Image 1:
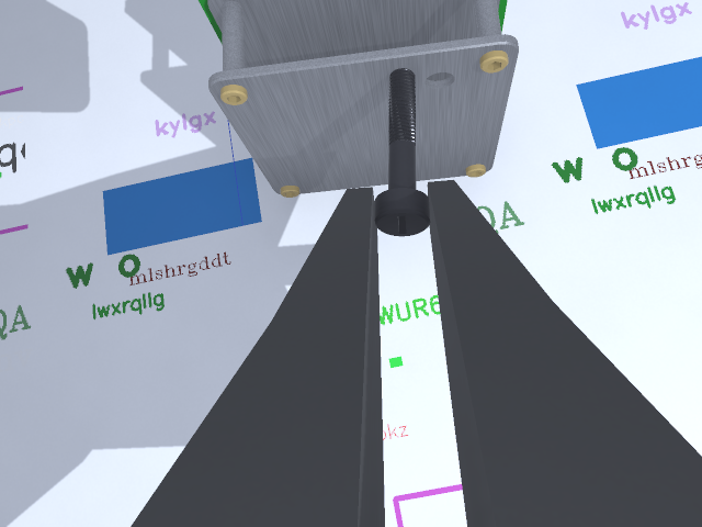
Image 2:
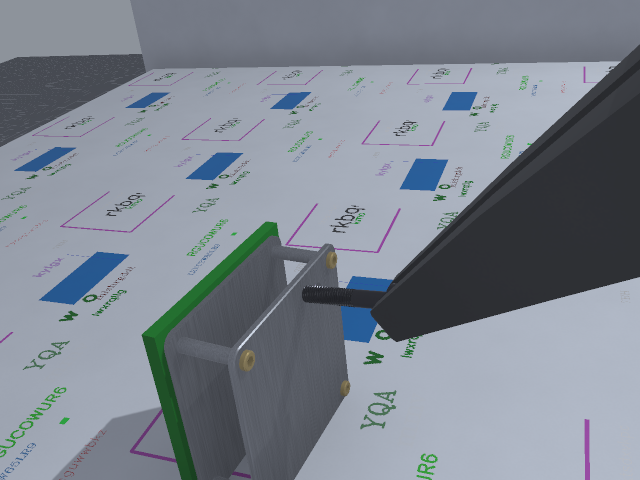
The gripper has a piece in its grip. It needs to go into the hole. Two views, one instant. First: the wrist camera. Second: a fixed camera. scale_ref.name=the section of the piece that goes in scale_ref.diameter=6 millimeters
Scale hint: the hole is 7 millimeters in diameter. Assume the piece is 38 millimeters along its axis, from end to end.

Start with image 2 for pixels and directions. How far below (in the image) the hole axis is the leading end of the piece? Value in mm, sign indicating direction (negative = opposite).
1.2

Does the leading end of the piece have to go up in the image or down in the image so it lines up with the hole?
up

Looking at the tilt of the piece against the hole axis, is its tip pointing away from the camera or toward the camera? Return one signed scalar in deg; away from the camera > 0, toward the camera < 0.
9.1

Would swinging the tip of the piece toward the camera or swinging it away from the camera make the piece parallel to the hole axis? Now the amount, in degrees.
9.1° toward

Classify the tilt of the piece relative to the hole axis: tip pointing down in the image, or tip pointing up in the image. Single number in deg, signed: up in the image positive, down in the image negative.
-4.4

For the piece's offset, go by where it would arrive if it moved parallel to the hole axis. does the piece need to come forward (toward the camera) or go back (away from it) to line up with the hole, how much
back, 9.8 mm

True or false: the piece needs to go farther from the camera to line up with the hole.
True

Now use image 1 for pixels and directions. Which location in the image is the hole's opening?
(439, 80)

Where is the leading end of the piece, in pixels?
(402, 76)

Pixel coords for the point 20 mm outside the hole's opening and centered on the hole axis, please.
(449, 159)

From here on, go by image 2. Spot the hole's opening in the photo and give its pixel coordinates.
(317, 292)

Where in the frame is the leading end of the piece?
(306, 293)

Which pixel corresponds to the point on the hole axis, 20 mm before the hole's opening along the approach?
(369, 301)

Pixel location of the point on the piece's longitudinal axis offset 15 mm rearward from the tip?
(344, 297)

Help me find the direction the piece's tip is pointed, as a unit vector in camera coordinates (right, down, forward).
[-0.83, -0.02, 0.56]

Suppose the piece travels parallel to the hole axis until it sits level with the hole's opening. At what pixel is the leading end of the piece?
(304, 293)

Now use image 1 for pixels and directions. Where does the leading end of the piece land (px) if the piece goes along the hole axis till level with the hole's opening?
(402, 74)

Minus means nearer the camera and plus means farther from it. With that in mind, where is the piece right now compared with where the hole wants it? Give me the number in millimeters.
-5.3 mm

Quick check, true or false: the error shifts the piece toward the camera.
True

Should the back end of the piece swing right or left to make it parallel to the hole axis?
right

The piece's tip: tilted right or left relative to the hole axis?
right

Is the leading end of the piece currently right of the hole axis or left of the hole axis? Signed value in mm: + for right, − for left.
-8.4
